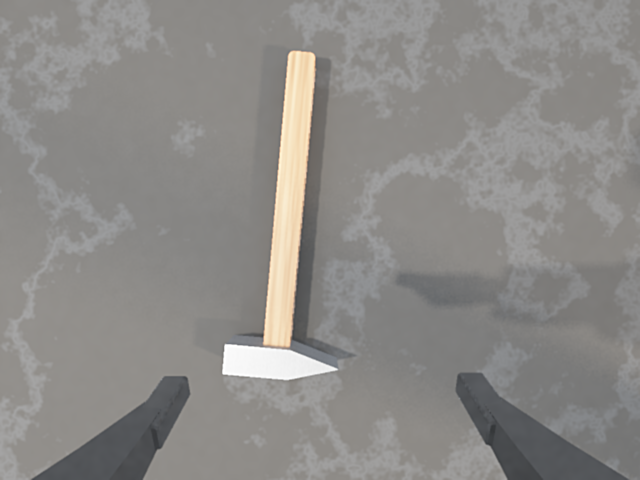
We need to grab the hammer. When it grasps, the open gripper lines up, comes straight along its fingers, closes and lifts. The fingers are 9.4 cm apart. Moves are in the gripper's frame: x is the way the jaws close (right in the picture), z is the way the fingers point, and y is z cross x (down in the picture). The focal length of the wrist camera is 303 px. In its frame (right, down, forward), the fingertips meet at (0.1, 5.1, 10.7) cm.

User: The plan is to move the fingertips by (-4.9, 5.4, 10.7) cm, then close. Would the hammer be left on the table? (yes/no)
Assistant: yes

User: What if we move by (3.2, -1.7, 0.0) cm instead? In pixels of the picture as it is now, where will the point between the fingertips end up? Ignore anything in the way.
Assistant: (416, 340)

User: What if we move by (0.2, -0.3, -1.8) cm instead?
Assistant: (329, 420)
